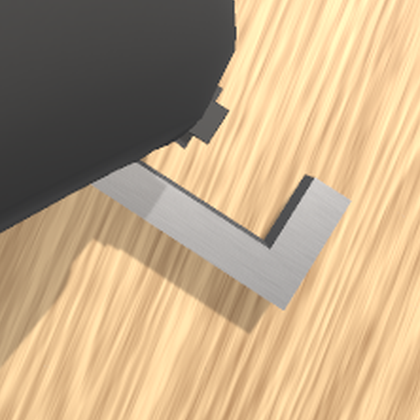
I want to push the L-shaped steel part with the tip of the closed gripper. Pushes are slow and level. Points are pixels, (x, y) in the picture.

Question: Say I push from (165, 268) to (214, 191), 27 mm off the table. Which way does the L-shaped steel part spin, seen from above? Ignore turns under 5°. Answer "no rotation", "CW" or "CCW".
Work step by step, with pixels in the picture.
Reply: In the picture, it goes mostly up.
The center of mass is at (223, 221).
The push's line passes left of the center of mass.
Pushing up, left of the center of mass, turns it clockwise.
Answer: CW
